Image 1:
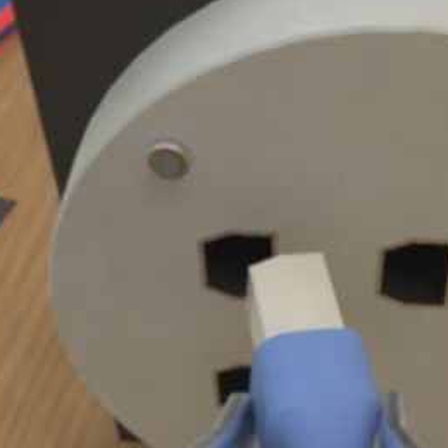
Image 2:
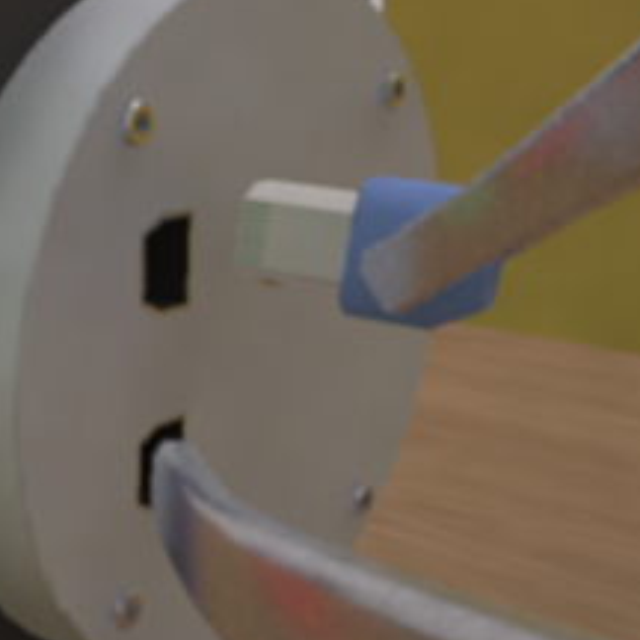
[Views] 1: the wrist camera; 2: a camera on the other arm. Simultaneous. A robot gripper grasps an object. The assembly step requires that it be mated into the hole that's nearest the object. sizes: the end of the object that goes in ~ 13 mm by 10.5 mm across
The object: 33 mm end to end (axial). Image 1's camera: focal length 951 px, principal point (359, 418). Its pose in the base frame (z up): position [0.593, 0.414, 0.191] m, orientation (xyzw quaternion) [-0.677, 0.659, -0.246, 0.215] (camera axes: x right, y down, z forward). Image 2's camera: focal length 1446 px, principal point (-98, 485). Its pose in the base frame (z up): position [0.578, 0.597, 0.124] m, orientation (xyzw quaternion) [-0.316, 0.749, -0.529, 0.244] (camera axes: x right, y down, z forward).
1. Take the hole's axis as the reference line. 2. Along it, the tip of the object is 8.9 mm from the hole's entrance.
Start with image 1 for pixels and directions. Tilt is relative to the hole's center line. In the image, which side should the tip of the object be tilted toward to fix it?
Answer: Right
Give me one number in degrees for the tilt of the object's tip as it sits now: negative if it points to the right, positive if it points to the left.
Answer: +15.0°
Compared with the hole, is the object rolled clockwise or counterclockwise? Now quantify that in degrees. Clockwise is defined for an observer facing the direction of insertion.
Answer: 5.6° clockwise
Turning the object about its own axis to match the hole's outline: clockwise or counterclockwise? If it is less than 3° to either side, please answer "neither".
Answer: counterclockwise
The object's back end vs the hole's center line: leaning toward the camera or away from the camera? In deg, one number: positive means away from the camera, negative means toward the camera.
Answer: +3.8
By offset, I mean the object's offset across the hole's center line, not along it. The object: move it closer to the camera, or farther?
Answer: Farther
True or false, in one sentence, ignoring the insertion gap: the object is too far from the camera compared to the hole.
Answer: False, it is not too far from the camera.
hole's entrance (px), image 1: (239, 266)
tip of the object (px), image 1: (282, 284)
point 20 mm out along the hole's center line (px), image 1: (227, 361)
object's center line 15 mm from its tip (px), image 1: (302, 365)
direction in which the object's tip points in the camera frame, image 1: [-0.24, -0.82, 0.51]
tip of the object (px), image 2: (250, 228)
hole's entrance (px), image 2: (166, 264)
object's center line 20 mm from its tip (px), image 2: (392, 250)
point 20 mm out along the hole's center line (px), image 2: (287, 281)
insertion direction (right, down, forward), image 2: [-0.68, -0.22, 0.70]
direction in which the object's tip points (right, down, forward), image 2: [-0.84, -0.24, 0.48]
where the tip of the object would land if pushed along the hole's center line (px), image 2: (198, 222)
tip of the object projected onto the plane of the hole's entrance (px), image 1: (285, 244)
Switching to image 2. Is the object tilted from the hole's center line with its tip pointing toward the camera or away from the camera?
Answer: toward
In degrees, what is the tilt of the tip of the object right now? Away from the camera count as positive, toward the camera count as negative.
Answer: -15.3°
